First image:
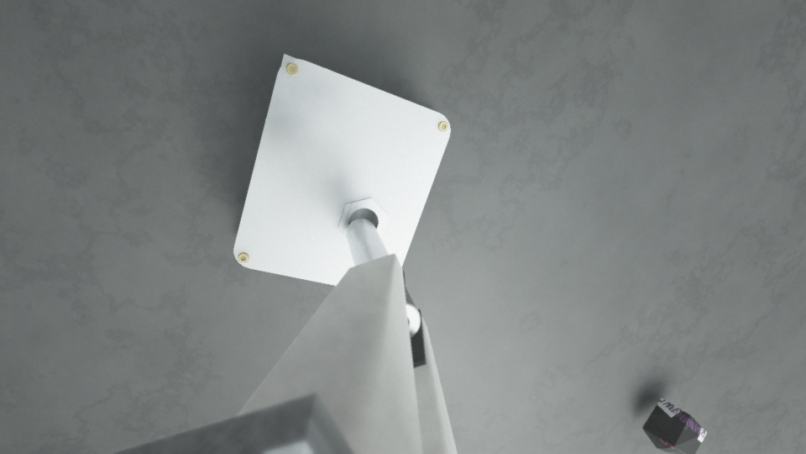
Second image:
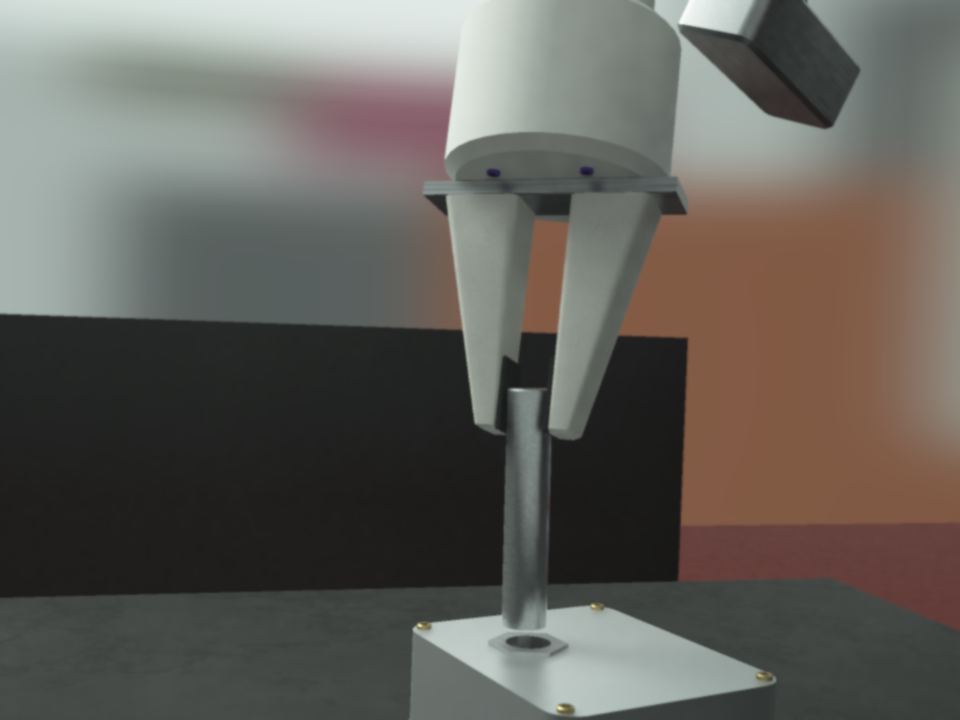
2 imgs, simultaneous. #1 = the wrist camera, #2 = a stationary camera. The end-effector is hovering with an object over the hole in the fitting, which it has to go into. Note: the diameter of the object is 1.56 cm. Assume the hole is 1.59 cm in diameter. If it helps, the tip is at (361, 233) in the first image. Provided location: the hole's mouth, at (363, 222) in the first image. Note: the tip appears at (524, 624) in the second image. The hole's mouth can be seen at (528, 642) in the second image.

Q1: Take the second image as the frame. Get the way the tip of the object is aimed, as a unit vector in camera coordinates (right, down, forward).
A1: [-0.02, 1.00, 0.02]
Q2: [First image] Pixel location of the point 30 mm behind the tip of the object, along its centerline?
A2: (370, 256)
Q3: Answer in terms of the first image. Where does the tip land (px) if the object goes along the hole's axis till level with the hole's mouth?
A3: (359, 229)
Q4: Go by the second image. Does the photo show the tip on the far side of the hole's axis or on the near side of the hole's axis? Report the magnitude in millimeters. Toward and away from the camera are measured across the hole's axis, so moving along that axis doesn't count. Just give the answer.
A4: far side, 4.1 mm
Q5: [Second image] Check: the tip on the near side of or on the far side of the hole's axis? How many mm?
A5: far side, 4.1 mm
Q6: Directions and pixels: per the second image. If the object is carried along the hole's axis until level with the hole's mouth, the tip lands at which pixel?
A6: (523, 638)
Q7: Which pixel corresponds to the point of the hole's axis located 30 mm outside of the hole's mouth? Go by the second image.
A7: (531, 556)
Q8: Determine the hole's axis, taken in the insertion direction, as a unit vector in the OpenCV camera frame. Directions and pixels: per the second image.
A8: [-0.04, 1.00, 0.03]
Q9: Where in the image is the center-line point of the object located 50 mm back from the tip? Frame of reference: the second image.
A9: (527, 482)
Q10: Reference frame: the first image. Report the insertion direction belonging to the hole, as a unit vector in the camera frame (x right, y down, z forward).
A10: [-0.25, -0.32, 0.92]
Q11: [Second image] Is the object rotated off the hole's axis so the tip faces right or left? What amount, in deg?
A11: right, 1°
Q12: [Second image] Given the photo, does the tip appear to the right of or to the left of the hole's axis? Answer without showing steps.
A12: left
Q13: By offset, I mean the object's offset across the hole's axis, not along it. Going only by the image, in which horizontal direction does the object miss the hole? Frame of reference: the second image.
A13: Leftward
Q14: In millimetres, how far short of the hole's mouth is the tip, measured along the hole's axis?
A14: 4.9 mm
